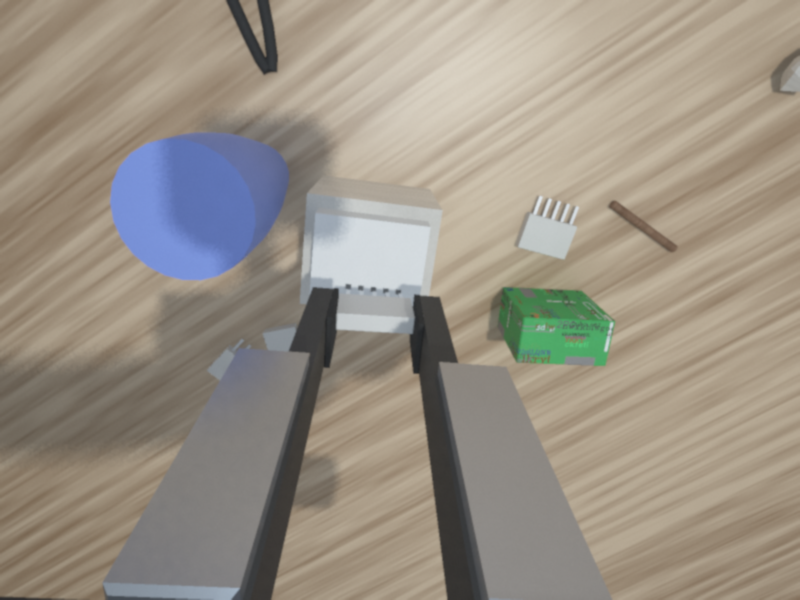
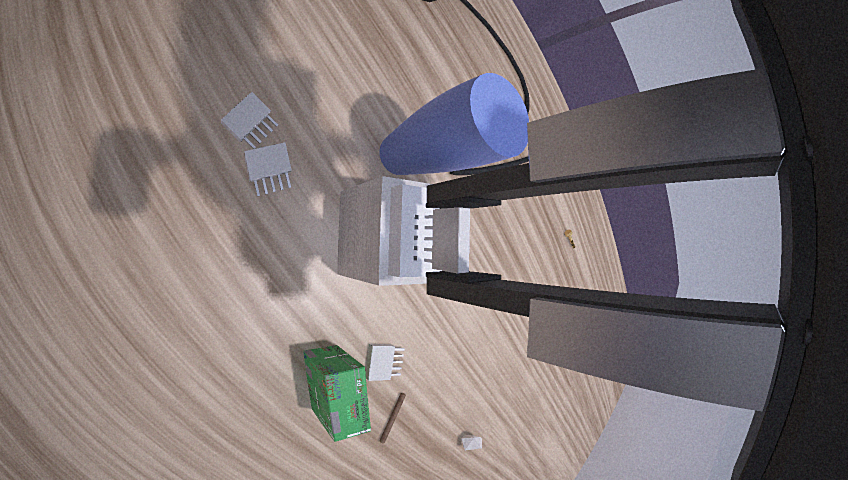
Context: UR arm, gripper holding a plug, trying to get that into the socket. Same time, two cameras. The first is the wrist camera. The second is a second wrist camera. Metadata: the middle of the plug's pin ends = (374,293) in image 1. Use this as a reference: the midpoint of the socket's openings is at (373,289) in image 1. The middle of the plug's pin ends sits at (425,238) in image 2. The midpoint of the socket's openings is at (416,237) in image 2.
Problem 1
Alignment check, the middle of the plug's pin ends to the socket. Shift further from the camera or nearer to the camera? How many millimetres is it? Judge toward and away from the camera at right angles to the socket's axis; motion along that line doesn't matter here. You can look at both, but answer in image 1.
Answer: 1 mm further

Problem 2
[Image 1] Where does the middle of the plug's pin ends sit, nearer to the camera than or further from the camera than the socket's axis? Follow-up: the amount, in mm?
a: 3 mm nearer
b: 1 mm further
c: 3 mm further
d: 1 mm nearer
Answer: d

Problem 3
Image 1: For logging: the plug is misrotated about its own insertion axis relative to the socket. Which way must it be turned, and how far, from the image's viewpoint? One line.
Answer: clockwise 2 degrees
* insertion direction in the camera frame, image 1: [-0.03, -0.35, 0.94]
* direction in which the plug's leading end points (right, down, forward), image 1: [-0.06, -0.38, 0.92]
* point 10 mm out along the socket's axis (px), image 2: (428,237)
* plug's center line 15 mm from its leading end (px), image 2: (444,239)
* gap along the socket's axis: 7 mm
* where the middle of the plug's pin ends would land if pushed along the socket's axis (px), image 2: (417,238)
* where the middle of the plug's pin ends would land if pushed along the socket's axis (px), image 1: (374,287)

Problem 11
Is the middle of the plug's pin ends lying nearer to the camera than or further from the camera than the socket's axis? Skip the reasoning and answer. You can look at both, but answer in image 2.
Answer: further
